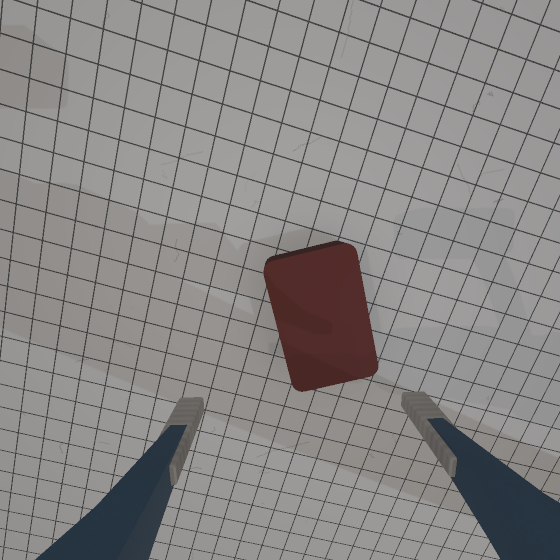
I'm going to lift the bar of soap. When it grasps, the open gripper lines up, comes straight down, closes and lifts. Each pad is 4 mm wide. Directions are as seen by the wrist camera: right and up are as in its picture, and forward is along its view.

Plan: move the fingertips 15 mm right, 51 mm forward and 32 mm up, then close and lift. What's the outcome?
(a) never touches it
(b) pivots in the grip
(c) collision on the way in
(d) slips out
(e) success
e
